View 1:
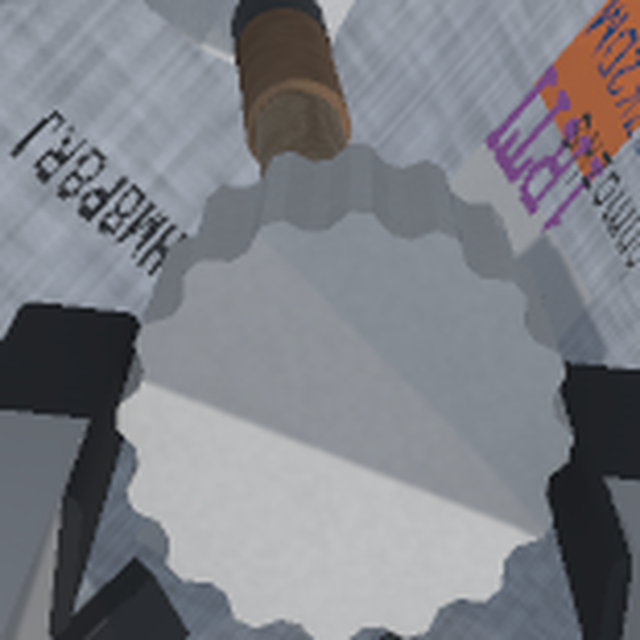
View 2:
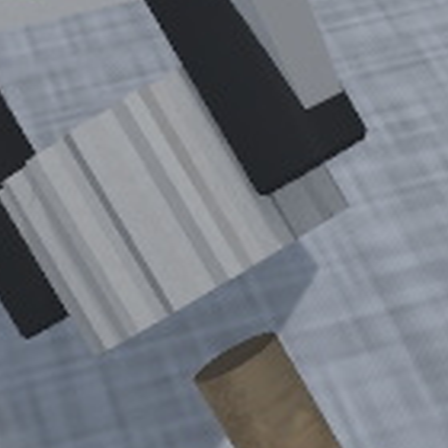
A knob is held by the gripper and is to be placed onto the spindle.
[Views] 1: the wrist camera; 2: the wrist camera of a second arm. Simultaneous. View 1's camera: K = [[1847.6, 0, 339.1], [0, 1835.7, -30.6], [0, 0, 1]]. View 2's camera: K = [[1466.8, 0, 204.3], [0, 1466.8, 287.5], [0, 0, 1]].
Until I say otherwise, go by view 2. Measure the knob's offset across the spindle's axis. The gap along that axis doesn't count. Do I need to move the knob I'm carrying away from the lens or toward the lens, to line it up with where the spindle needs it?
I need to move it toward the lens.
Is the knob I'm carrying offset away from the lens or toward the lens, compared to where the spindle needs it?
It's offset away from the lens.
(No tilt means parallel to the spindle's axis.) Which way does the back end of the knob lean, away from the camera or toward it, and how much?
Away from the camera, 9 degrees.
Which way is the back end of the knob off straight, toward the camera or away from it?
Away from the camera, by 9°.
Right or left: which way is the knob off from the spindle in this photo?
It's off to the right.
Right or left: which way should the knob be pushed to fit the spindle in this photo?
It should be pushed to the left.
